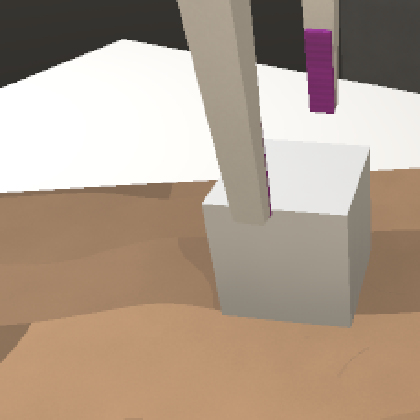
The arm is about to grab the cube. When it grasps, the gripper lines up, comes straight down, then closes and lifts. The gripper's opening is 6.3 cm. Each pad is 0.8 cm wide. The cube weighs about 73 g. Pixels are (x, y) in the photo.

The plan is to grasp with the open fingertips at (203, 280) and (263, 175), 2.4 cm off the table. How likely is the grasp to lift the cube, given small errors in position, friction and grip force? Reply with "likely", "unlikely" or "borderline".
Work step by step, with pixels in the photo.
Way in: clear.
The fingers overlap it by 1.9 cm from their tips.
Width at the pads: 4.3 cm
Once gripped, the pads press on it head-on.
Weight: about 73 g
Center of mass: (297, 229), 2.0 cm horizontally from the middle of where it's gripped
The pads can hold that.
Answer: likely
